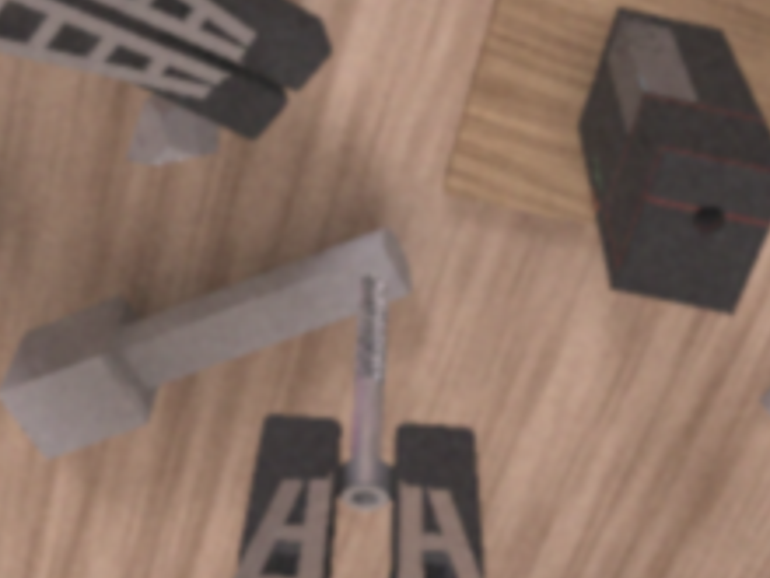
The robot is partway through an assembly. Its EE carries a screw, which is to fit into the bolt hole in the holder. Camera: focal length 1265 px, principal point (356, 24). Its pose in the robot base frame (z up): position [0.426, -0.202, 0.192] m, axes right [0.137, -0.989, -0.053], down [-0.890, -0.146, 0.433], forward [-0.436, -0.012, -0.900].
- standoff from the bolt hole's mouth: 5.0 mm
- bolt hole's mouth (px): (709, 219)

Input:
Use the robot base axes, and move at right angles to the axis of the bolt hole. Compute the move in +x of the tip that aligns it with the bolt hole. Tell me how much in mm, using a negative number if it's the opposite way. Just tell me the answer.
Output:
14.1

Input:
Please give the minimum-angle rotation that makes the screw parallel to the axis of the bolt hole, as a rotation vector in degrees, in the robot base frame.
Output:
[-2, 14, 0]
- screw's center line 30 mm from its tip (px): (365, 490)
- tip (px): (374, 281)
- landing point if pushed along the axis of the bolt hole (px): (375, 259)

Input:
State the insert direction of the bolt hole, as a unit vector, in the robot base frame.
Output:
[0.00, 0.00, -1.00]

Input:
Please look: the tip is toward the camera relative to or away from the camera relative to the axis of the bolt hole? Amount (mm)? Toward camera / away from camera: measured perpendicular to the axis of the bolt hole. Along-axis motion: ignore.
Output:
away, 0.5 mm

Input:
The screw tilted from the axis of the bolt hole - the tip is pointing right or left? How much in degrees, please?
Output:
right, 2°

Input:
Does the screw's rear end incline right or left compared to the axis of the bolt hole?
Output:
left

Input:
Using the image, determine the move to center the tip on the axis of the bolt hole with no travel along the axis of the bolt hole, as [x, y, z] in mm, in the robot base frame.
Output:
[14.1, -42.6, 0.0]
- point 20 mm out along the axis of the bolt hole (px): (742, 316)
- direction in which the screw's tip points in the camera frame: [0.04, -0.64, 0.77]

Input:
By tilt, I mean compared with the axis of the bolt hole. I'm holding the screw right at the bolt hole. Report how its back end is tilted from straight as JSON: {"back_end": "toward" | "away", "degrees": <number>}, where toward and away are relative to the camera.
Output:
{"back_end": "away", "degrees": 14}
